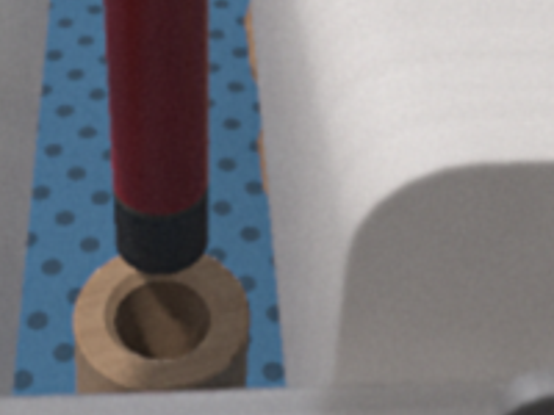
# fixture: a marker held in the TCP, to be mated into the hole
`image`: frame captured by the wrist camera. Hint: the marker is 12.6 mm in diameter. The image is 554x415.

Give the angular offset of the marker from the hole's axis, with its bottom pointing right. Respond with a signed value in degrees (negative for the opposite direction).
+1
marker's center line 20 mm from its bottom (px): (159, 130)
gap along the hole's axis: 8 mm
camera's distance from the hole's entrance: 17.7 cm
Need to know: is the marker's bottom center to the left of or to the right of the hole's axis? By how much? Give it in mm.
0 mm
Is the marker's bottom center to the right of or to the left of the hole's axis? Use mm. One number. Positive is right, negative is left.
0
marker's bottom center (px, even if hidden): (162, 243)
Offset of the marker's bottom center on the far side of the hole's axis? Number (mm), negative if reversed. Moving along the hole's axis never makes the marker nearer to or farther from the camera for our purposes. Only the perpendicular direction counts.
+4
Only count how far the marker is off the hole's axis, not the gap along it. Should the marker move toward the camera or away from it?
toward
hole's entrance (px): (162, 312)
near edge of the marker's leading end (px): (162, 274)
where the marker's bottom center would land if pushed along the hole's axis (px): (162, 286)
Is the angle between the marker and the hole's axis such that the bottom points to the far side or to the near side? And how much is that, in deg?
0°
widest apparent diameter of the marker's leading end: 79 px
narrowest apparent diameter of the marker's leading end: 60 px
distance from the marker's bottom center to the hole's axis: 4 mm
